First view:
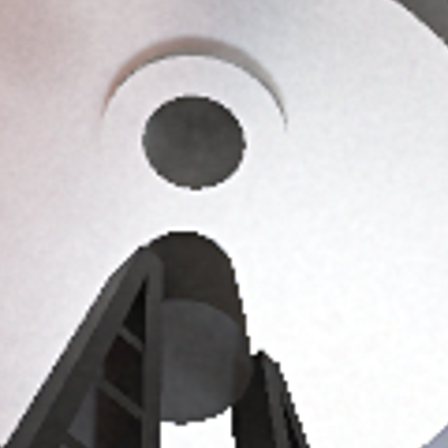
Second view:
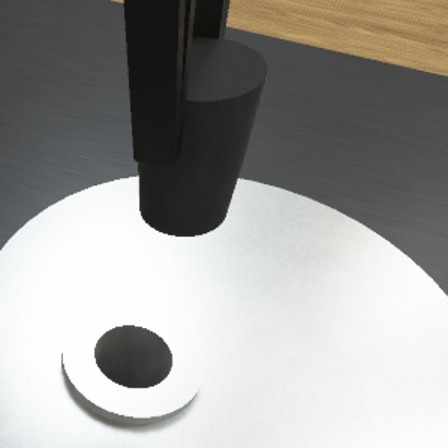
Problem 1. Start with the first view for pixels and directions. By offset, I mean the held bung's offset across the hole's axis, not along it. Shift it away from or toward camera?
Toward
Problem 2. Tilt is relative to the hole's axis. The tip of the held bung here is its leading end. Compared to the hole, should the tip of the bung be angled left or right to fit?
Right.
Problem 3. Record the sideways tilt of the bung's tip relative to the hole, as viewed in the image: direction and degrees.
Left, 4°
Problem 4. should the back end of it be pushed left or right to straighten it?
left
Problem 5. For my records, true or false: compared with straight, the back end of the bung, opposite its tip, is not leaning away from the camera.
True
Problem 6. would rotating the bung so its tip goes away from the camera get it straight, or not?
no
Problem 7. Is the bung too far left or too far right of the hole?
right
